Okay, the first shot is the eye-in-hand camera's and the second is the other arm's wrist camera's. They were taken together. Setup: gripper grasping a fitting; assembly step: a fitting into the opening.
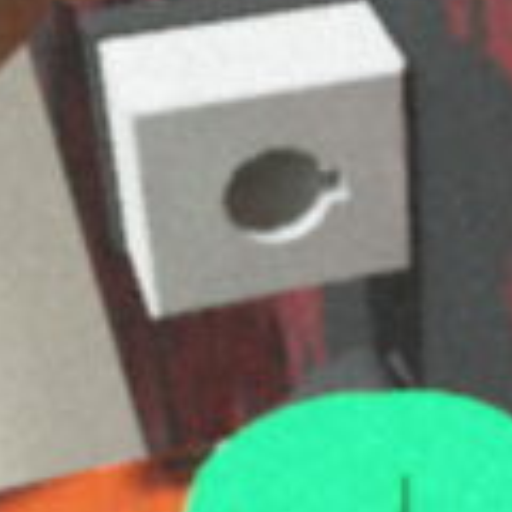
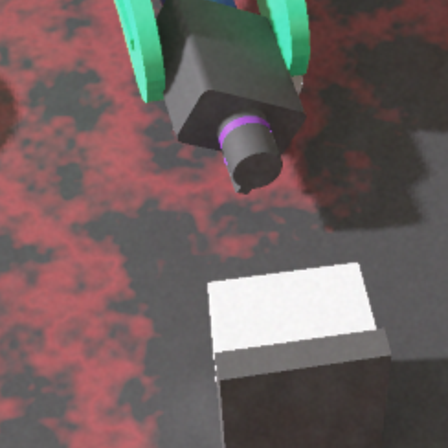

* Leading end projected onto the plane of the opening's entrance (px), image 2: [290, 313]
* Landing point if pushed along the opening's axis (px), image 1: [257, 208]
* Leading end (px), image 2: [257, 171]
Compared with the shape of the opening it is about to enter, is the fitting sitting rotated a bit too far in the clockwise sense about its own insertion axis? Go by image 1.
No
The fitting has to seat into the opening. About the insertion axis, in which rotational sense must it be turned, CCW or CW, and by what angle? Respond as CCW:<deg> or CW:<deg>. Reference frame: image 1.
CW:29.5
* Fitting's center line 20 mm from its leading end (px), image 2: [224, 75]
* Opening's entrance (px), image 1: [277, 194]
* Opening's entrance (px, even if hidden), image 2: [283, 322]
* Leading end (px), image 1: [343, 402]
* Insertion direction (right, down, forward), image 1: [-0.36, -0.53, 0.77]
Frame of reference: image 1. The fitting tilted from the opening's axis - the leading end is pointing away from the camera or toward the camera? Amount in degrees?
Away, 5.2 deg
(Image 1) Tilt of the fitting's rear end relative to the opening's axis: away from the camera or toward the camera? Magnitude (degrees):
Toward, 5.2 deg
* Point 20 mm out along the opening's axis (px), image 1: [343, 336]
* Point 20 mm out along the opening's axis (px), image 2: [258, 211]
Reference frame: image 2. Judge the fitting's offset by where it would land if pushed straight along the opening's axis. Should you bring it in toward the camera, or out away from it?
Out away from it
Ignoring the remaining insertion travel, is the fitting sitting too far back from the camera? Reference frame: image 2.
No.
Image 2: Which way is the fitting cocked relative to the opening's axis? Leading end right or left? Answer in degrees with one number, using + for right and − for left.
5.0
